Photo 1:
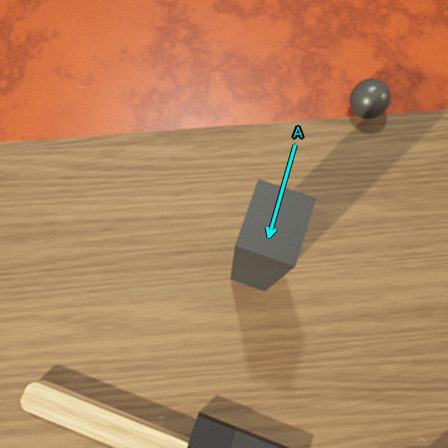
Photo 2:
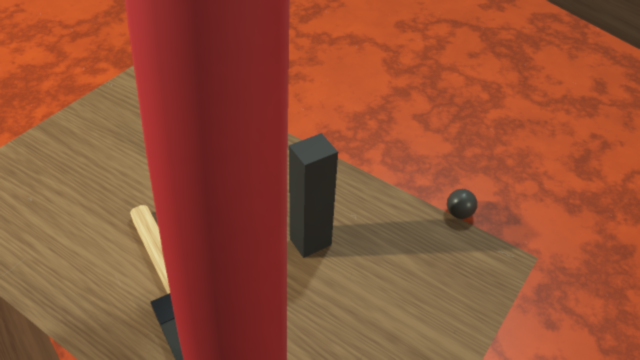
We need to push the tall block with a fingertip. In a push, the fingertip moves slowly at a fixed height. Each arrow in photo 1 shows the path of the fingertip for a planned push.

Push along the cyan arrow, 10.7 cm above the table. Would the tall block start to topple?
Yes.
